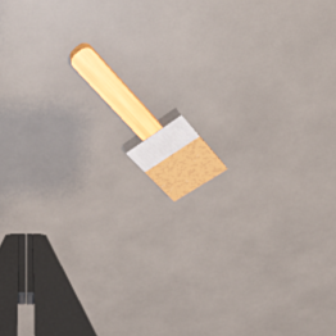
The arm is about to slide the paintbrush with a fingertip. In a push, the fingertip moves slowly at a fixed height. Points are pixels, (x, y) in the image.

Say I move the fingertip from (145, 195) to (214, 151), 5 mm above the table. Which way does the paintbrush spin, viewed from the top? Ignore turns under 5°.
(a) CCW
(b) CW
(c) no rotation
a
